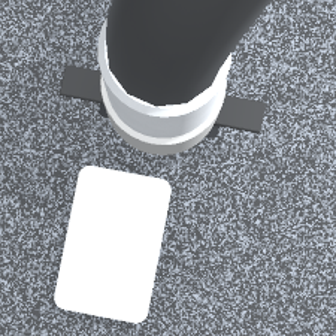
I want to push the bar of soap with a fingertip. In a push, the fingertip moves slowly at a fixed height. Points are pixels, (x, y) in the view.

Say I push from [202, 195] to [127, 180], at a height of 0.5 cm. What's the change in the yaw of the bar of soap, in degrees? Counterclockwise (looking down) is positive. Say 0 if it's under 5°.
40
